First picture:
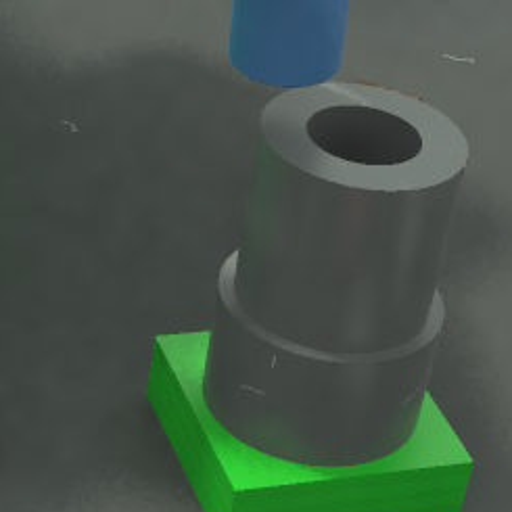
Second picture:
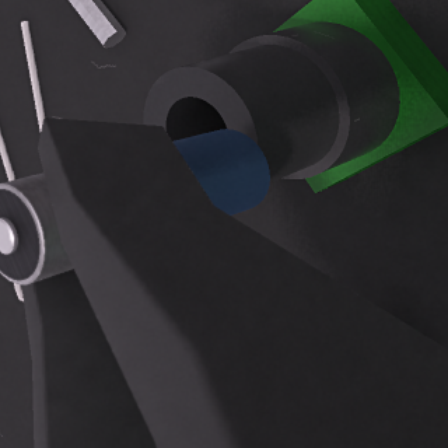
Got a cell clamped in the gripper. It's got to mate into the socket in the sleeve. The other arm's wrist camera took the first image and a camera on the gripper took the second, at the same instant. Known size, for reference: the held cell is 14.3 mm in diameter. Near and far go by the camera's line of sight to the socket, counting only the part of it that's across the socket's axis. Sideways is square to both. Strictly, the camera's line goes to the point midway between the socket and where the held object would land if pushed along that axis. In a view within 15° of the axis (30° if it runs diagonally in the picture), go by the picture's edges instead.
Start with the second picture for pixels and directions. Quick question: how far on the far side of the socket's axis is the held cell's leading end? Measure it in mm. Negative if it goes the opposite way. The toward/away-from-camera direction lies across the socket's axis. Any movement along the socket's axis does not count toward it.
-9.9
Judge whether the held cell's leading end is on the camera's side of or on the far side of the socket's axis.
camera's side
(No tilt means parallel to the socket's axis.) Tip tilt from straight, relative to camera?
3° away from the camera.
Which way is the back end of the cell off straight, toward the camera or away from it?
Toward the camera, by 3°.
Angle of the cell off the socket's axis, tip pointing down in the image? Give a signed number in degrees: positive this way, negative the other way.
3
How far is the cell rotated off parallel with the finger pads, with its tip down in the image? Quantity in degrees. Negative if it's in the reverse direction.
5
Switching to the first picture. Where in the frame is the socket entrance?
(364, 134)
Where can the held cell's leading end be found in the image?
(284, 59)
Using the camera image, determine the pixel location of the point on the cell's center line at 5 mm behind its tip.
(288, 24)
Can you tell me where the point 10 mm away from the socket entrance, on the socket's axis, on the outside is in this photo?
(379, 62)
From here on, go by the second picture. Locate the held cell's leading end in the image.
(233, 169)
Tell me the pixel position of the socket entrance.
(196, 134)
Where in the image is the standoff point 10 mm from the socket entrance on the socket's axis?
(159, 146)
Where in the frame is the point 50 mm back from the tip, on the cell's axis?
(8, 234)
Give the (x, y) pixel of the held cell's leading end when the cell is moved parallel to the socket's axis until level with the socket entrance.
(254, 161)
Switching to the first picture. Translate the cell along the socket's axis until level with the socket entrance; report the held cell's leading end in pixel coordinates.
(277, 99)
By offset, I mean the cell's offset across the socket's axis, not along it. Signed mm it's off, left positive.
11.6 mm
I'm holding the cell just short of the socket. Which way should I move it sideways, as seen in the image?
Right.
